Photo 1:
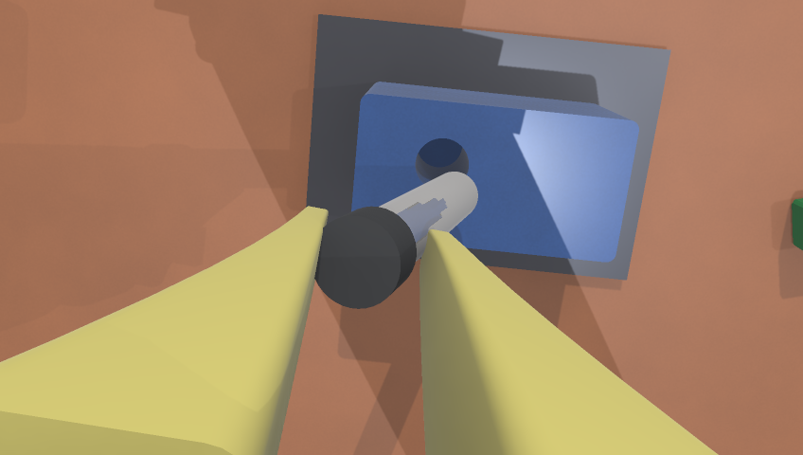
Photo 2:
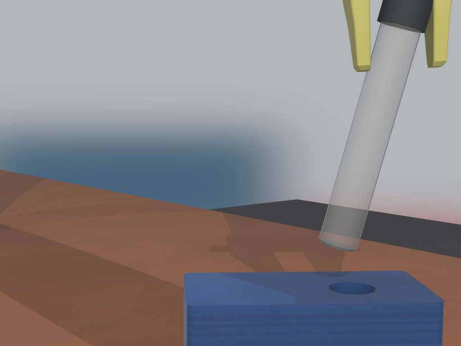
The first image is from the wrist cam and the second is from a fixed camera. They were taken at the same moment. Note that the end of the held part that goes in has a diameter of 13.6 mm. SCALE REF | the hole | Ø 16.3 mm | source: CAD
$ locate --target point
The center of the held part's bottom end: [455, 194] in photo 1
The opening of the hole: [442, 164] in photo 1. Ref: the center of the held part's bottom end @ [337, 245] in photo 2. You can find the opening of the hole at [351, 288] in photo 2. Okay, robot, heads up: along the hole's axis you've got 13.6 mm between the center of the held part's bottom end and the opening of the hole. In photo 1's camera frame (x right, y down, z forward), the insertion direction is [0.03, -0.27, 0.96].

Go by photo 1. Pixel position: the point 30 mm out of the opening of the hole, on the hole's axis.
[444, 185]

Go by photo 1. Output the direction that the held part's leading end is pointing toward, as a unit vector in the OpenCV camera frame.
[0.27, -0.17, 0.95]

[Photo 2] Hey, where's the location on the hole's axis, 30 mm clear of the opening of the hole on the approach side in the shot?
[354, 201]

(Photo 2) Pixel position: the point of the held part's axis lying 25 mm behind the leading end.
[357, 176]

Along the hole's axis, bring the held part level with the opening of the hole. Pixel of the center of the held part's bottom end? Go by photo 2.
[336, 284]

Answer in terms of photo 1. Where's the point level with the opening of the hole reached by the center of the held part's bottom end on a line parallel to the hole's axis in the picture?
[453, 184]

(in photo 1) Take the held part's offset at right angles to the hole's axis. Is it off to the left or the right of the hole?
right

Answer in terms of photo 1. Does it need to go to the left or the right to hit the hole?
left

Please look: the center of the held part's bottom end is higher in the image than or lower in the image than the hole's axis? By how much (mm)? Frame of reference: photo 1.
lower, 6 mm

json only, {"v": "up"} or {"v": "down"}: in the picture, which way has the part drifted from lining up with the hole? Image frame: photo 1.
{"v": "down"}

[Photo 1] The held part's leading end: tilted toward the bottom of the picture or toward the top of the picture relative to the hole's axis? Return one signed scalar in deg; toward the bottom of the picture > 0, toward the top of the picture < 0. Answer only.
5
